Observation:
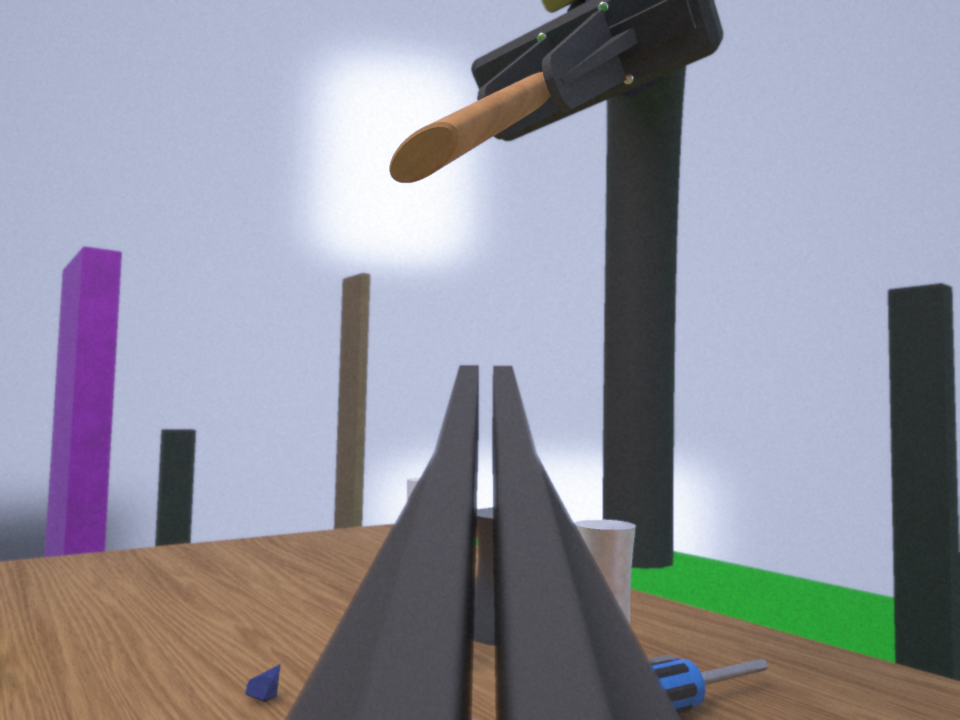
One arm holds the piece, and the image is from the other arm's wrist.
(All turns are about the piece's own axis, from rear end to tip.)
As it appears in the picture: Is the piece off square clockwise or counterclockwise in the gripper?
Counterclockwise
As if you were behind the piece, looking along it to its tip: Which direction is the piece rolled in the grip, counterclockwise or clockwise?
Clockwise
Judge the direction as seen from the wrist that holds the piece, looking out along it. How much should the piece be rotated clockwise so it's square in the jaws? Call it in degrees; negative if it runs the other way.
-11
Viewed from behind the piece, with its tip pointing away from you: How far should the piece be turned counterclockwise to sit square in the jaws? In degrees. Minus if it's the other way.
+11
